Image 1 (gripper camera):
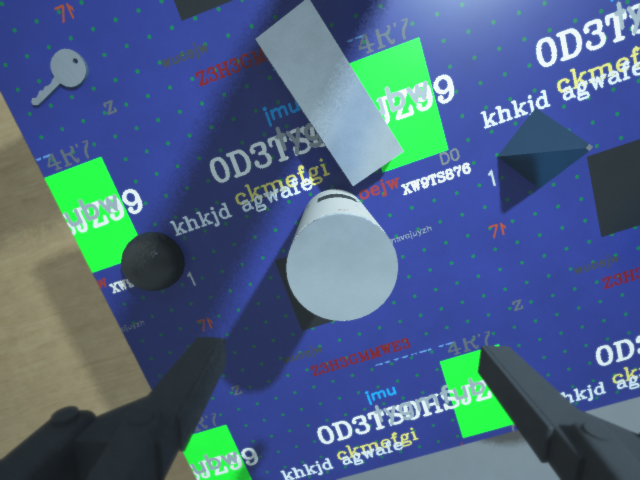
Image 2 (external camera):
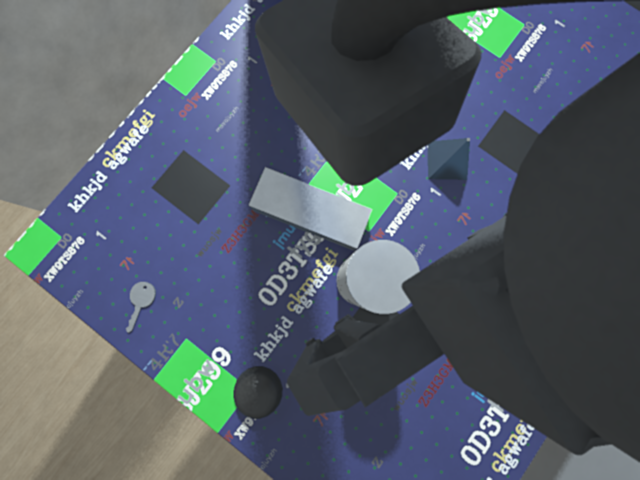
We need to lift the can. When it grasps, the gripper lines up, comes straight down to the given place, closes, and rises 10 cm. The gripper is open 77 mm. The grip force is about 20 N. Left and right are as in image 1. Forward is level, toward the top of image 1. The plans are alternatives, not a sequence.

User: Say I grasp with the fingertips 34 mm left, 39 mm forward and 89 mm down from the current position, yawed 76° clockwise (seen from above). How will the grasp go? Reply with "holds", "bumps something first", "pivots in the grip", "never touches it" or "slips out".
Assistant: bumps something first

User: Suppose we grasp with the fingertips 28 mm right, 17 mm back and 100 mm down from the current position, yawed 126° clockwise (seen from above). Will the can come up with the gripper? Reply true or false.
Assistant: false

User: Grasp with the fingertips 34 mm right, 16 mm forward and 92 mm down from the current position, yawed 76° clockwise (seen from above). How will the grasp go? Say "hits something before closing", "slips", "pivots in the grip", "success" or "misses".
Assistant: misses
